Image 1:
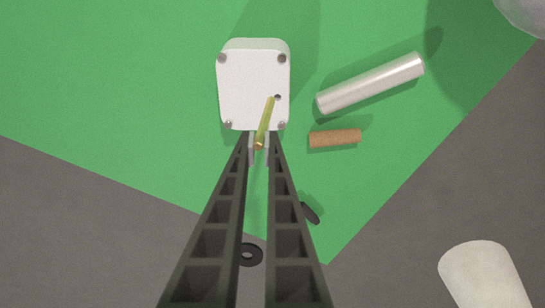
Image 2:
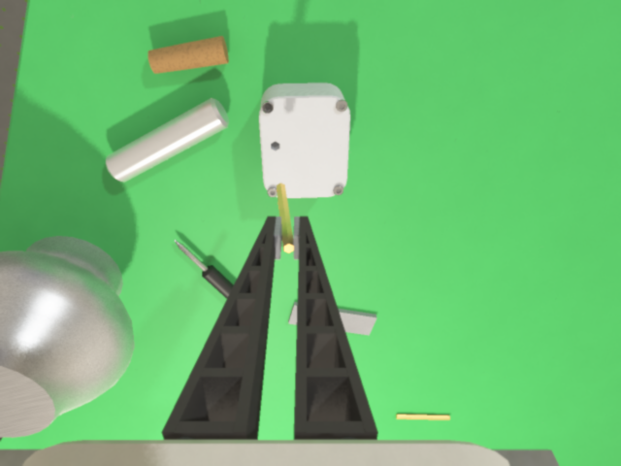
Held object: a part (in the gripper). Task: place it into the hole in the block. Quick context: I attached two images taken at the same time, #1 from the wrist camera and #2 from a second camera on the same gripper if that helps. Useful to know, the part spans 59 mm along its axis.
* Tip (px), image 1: (271, 99)
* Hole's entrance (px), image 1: (277, 97)
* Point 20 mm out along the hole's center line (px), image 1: (276, 109)
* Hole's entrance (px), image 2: (275, 146)
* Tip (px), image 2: (280, 186)
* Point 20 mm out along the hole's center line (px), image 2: (274, 159)
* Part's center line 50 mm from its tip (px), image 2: (287, 236)
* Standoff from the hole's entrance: 30.0 mm
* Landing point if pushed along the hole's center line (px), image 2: (280, 164)
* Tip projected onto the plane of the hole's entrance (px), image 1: (273, 82)
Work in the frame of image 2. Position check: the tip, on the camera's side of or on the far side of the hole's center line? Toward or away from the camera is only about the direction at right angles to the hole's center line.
Far side
